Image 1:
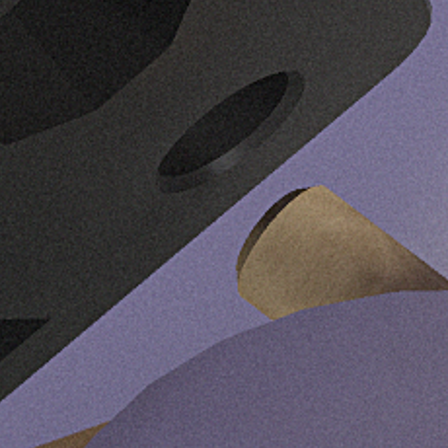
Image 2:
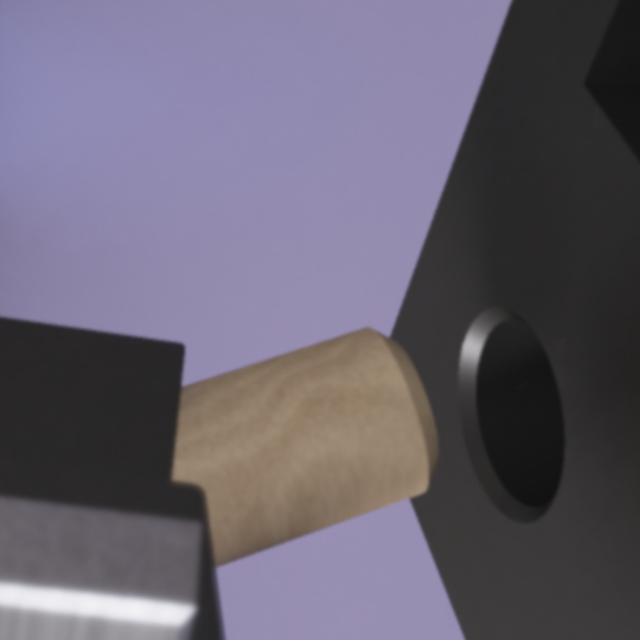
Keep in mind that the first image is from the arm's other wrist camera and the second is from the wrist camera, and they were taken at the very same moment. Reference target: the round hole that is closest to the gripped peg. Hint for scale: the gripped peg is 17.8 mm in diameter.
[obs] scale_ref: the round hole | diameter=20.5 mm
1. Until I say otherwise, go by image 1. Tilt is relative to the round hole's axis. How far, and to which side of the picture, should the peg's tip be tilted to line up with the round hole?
13° to the right
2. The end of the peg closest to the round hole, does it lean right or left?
It leans left.
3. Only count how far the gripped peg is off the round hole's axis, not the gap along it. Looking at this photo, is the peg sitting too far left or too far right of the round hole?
It's sitting too far left.
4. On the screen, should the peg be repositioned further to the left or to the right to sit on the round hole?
It should be repositioned further to the right.
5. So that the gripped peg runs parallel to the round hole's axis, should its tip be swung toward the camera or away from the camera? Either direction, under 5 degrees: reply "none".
toward
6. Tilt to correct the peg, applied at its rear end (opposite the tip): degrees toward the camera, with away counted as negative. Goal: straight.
-6°
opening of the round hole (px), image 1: (231, 133)
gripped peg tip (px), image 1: (272, 233)
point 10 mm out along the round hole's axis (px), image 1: (282, 195)
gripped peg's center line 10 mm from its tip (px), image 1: (333, 280)
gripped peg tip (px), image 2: (410, 403)
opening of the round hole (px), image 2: (507, 413)
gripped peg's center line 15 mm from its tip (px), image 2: (274, 449)
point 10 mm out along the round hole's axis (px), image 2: (424, 424)
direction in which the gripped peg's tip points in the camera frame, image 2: [0.93, -0.27, 0.23]
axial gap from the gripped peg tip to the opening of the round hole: 1.28 cm
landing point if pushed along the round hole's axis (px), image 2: (518, 390)
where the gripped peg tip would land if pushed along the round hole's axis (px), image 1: (207, 154)
